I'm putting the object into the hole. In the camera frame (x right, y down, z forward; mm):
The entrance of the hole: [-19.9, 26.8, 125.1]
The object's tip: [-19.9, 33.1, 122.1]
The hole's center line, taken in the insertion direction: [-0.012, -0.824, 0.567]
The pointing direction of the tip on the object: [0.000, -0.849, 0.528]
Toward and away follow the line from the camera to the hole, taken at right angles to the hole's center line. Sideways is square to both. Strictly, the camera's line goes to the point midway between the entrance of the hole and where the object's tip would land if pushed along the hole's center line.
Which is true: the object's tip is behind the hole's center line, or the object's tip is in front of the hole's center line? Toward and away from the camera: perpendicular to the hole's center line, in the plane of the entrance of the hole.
Behind
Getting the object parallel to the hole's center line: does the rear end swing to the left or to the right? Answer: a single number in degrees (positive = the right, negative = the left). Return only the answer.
0
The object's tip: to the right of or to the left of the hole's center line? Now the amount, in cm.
Right, 0.02 cm
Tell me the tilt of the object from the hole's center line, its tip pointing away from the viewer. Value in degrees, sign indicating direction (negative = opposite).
-3
